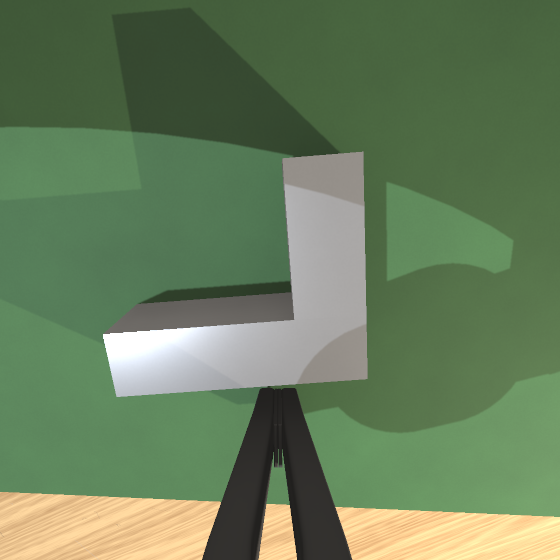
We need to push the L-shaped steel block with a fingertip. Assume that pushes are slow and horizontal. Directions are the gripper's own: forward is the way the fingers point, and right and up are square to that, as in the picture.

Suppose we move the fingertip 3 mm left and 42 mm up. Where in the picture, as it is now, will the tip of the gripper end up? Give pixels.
(270, 325)

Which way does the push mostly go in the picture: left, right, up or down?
up

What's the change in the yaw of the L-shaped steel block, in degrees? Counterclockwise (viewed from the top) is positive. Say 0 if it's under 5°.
0

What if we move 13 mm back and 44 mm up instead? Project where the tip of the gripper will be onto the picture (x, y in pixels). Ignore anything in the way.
(277, 332)
